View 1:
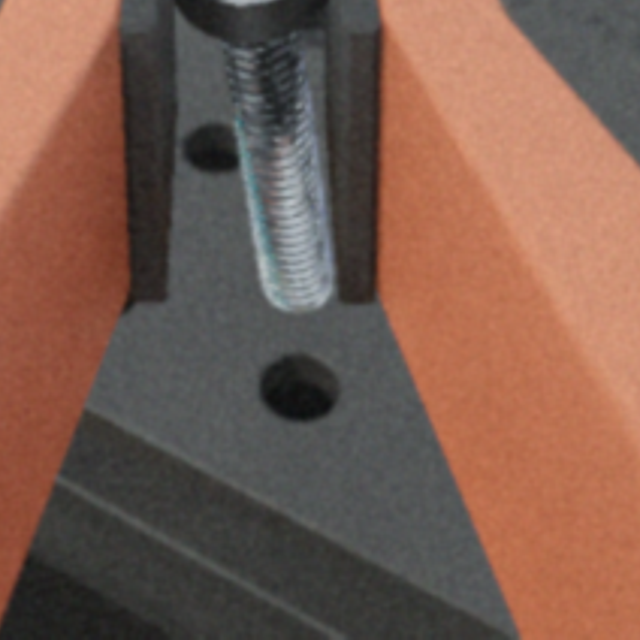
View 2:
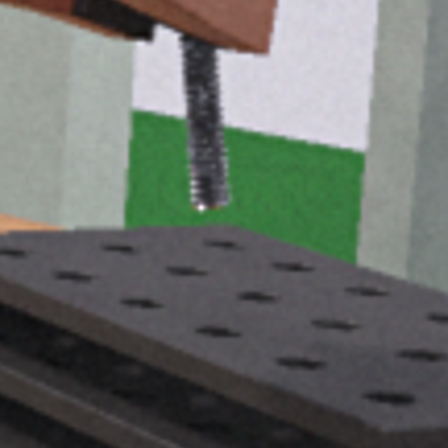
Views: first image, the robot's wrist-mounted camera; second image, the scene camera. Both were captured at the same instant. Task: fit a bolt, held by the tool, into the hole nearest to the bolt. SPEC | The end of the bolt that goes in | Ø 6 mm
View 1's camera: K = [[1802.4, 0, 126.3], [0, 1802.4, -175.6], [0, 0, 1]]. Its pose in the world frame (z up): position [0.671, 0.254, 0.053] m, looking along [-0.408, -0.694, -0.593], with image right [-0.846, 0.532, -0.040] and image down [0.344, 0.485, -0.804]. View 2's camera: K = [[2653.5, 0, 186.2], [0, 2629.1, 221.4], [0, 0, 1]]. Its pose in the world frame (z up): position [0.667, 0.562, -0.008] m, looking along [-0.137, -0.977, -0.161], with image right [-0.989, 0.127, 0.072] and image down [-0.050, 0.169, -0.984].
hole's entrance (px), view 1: [299, 385]
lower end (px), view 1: [298, 284]
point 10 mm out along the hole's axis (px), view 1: [301, 316]
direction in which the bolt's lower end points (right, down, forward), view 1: [0.15, 0.72, 0.68]
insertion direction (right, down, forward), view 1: [0.04, 0.80, 0.59]
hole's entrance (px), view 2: [218, 331]
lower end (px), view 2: [211, 205]
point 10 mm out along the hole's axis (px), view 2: [223, 267]
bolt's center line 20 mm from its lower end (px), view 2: [200, 74]
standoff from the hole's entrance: 20 mm
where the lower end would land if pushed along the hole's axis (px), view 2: [201, 335]
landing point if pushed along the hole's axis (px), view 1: [295, 428]
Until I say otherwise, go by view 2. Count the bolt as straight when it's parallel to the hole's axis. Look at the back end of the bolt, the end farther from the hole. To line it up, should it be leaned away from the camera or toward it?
Away
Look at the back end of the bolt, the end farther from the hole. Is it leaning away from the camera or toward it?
Toward it
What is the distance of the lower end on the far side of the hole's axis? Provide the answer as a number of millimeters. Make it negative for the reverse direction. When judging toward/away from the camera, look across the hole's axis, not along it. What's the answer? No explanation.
-4
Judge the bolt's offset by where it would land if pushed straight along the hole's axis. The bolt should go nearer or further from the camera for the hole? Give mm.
Further, 4 mm.
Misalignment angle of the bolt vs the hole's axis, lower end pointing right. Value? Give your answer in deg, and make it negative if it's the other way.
9
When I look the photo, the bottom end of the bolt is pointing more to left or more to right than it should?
right
